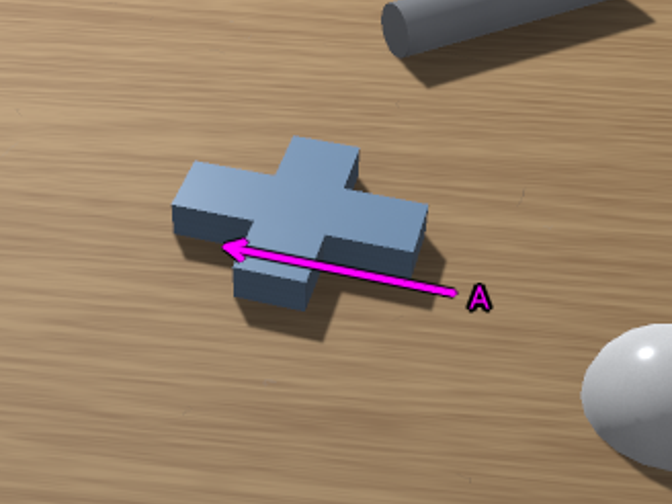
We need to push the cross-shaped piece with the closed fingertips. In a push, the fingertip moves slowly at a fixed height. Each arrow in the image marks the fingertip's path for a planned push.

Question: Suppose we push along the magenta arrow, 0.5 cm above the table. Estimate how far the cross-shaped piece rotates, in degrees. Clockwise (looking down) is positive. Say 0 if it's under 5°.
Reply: 37
